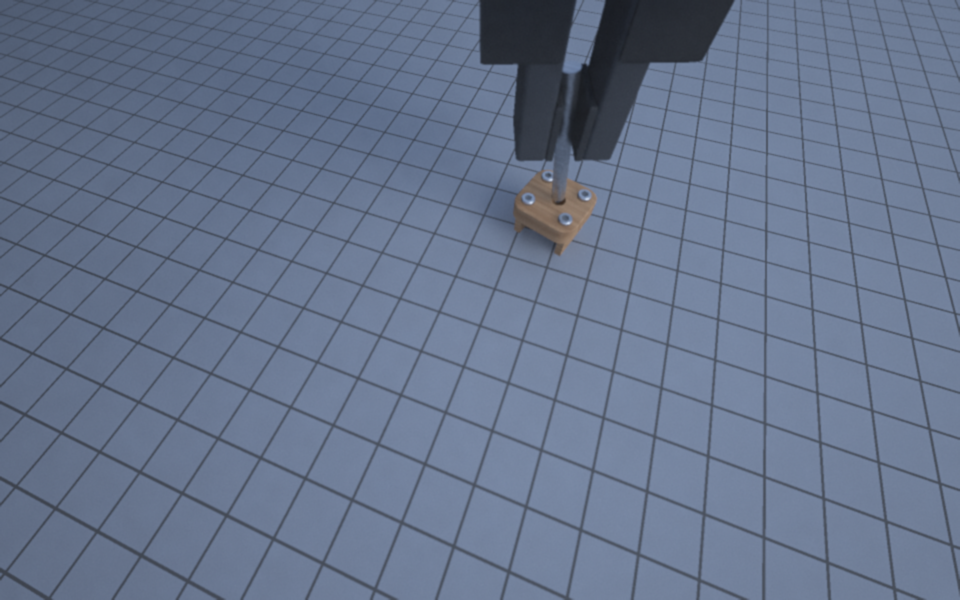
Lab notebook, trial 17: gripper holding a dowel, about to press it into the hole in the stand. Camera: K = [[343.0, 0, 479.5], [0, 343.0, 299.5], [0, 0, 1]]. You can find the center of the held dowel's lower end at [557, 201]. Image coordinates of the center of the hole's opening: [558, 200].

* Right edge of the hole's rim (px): [565, 201]
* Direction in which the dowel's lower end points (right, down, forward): [0.14, 0.42, 0.90]
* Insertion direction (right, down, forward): [0.01, 0.44, 0.90]

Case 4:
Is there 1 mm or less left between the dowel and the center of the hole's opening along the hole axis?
Yes
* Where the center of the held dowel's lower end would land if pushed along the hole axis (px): [557, 201]

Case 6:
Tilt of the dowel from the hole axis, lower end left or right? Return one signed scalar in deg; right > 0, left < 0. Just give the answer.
+7

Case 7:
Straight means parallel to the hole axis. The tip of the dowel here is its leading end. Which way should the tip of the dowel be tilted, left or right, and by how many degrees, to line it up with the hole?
Left, 7 degrees

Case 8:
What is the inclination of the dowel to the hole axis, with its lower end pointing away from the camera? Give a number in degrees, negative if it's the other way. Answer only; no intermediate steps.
+3

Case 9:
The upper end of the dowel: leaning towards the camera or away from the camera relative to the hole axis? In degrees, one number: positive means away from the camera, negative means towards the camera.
-3
